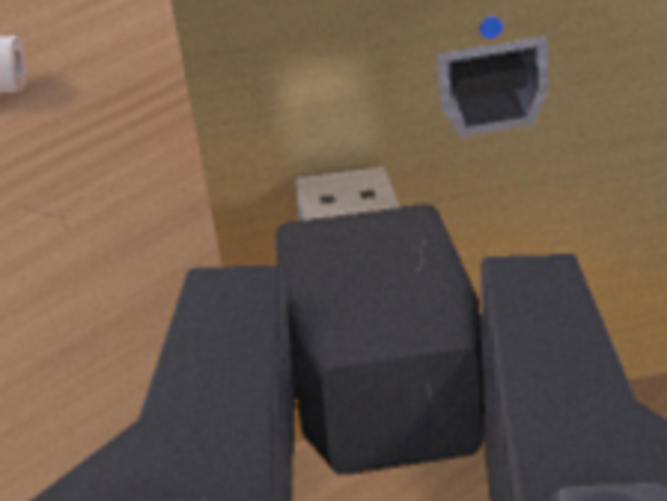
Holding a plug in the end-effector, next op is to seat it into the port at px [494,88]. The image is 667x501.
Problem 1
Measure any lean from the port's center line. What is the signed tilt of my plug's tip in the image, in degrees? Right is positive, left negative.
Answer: -3°
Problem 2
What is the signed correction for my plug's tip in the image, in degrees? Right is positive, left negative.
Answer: 3°
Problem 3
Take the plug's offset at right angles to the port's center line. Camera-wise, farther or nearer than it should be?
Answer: Farther
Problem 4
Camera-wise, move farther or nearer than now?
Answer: Nearer
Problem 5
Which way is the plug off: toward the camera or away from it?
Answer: Away from the camera, 6.2 mm.
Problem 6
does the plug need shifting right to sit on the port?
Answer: yes
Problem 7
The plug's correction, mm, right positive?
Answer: 16.4 mm
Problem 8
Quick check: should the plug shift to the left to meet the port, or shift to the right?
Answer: It should shift to the right.
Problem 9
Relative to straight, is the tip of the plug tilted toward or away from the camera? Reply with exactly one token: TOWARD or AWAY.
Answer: AWAY
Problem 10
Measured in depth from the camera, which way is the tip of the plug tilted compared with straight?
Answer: Away from the camera
